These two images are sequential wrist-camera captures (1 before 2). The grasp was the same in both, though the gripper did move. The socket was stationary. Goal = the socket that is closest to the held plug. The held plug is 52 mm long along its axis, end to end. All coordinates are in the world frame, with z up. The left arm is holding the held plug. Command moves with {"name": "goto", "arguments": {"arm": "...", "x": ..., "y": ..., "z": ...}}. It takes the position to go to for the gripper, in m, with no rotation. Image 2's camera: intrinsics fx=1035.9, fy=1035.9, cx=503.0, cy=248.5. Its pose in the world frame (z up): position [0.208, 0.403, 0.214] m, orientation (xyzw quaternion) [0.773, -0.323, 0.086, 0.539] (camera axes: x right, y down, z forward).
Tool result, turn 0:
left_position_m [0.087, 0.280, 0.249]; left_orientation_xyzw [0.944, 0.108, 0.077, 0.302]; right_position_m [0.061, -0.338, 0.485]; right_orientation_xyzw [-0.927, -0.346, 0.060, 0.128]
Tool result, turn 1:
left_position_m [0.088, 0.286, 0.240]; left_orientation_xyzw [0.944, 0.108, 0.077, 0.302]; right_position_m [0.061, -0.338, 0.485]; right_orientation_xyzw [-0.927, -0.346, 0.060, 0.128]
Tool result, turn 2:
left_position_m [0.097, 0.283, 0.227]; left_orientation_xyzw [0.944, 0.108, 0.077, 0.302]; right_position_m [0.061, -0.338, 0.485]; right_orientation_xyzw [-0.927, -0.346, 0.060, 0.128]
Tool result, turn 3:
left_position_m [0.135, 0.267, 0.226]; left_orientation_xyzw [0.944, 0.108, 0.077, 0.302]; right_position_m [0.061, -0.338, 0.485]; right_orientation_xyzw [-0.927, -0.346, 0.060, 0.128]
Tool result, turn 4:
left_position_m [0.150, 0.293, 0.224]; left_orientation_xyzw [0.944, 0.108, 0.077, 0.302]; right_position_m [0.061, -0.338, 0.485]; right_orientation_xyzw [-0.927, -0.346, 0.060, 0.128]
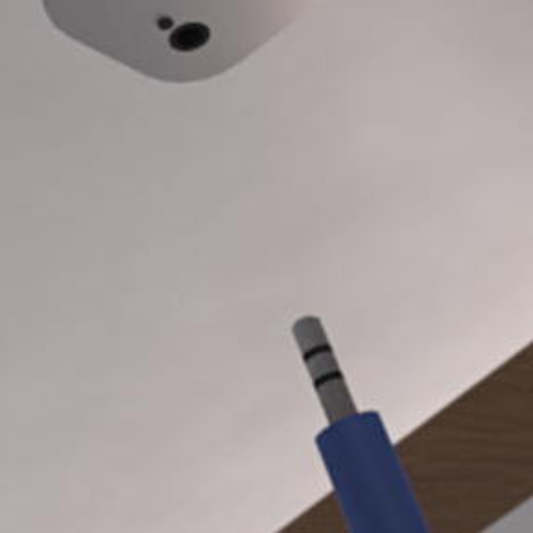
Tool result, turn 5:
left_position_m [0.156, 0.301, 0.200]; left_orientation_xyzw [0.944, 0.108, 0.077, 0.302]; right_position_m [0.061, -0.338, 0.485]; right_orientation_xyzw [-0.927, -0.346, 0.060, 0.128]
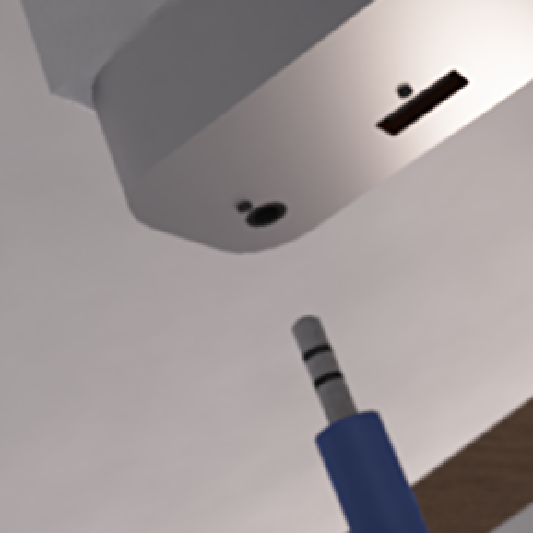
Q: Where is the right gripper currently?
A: [0.061, -0.338, 0.485]

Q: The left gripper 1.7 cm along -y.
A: {"name": "goto", "arguments": {"arm": "left", "x": 0.156, "y": 0.284, "z": 0.200}}

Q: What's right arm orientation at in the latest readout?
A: [-0.927, -0.346, 0.060, 0.128]

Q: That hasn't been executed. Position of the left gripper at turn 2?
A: [0.097, 0.283, 0.227]
